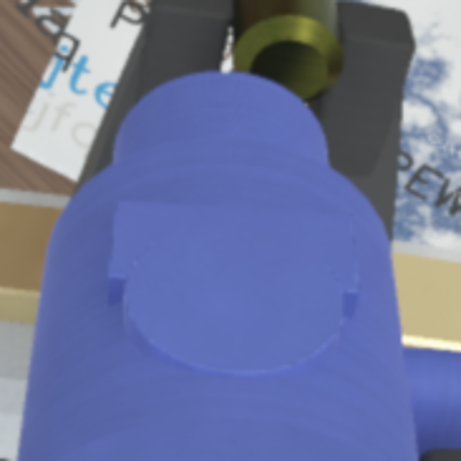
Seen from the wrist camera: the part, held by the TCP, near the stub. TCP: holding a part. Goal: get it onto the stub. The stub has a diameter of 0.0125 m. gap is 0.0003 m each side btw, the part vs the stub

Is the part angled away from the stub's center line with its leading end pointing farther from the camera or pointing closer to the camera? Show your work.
If it were straight, the part would be seen about 38° from end-on
It's seen about 37° from end-on
Its tail end leans 38 - 37 = 1° closer to the camera, so its leading end points farther from the camera
Answer: Farther

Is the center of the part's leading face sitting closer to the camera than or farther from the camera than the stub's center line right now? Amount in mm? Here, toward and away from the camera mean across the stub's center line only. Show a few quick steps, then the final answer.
Leading end at [220, 158], stub at [288, 71]
Gap along the axis ≈ 11.0 mm
Pushed straight on, it lands at [220, 99]
Its miss has a component of 26.1 px farther from the camera
Scale that way ≈ 7.2 px/mm
Offset = 26.1 / 7.2 = 3.6 mm
Answer: 3.6 mm farther
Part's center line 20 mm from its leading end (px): [219, 283]
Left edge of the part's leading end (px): [114, 163]
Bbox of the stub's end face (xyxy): [249, 39, 327, 102]
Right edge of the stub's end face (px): [327, 70]
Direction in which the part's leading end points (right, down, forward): [-0.03, -0.78, 0.62]
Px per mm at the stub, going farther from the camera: 7.3
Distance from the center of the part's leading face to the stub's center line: 8.5 mm
